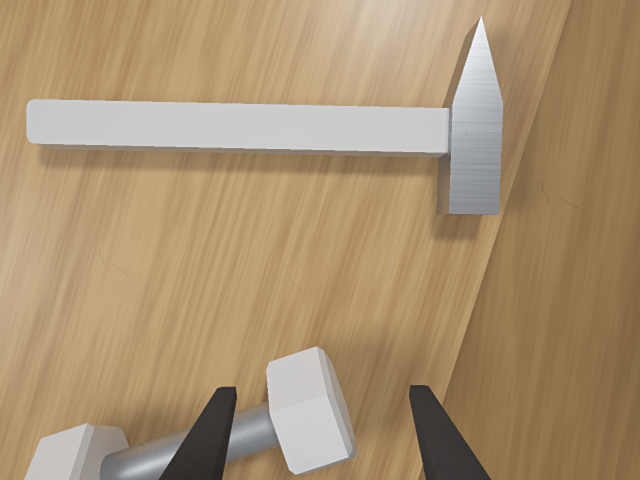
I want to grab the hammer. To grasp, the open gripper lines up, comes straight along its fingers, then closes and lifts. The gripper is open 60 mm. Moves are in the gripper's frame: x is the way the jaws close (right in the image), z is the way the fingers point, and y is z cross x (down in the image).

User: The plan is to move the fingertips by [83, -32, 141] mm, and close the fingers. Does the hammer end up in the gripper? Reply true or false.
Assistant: true
